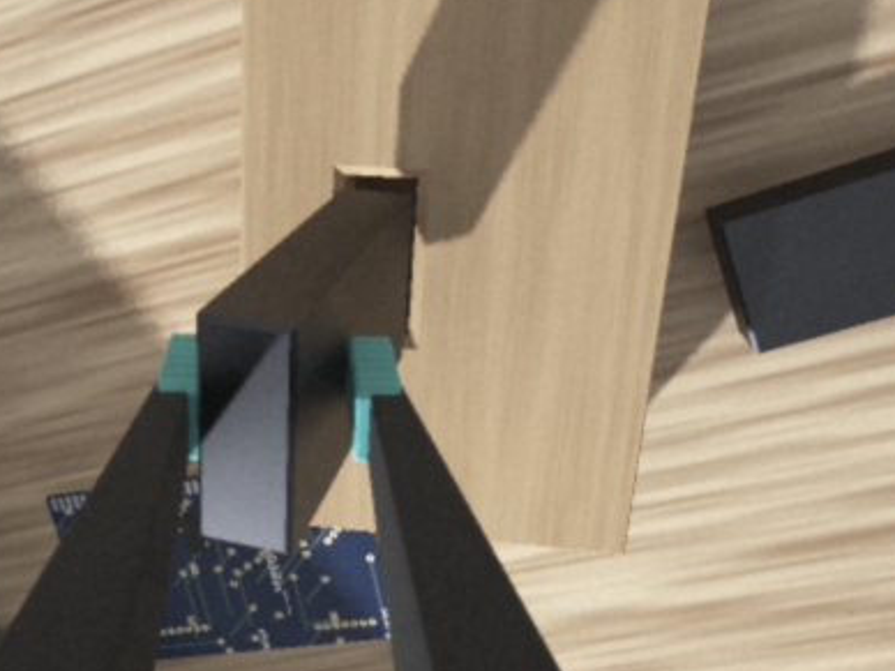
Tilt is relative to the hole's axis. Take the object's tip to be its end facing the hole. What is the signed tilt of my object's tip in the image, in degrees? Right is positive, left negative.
11°
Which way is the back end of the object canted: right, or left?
It's canted left.
